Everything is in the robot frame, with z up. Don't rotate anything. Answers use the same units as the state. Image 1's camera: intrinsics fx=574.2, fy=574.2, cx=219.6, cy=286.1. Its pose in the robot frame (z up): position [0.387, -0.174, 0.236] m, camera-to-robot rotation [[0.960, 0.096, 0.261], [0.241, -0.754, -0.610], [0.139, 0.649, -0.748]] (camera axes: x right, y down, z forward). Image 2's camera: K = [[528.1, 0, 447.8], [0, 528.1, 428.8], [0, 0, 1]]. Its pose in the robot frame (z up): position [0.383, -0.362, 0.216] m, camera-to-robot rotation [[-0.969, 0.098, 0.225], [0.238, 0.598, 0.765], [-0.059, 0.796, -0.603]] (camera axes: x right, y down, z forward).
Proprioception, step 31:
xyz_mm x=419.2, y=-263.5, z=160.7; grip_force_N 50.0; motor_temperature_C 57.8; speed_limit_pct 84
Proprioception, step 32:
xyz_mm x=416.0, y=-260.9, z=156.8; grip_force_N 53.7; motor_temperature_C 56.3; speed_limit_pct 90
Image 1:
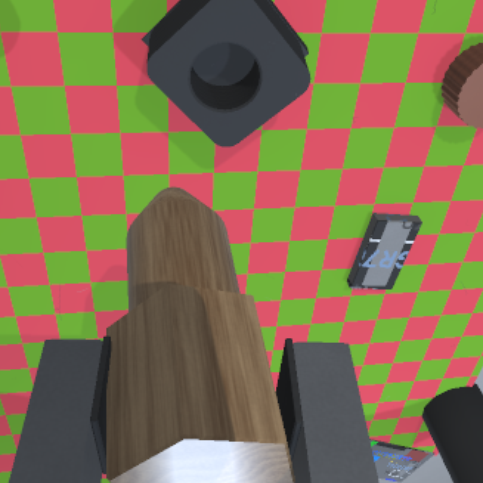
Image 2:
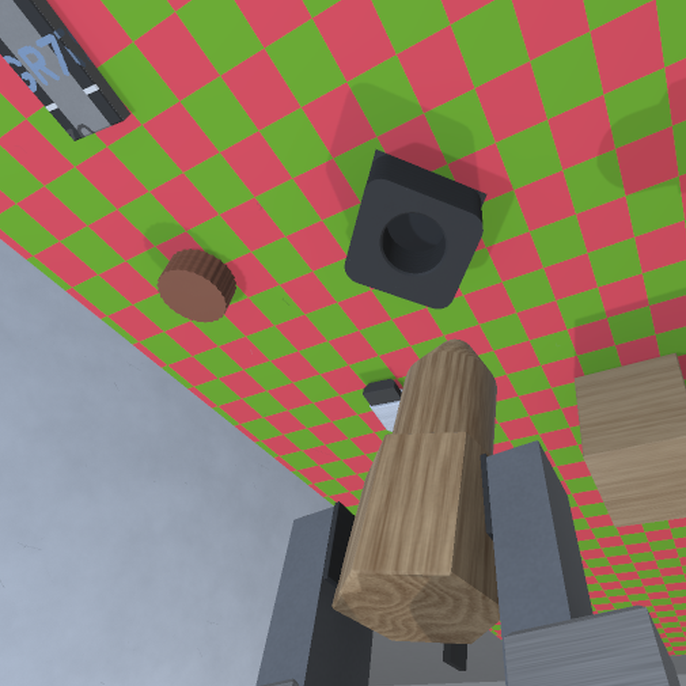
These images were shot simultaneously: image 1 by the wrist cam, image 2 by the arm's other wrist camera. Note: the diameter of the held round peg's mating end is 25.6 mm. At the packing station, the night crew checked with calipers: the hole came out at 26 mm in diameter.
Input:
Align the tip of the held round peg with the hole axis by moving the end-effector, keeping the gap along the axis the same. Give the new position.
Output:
x=434.1, y=-259.6, z=158.3
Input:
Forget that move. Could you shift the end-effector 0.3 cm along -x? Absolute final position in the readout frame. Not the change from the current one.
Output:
x=413.0, y=-260.9, z=156.8
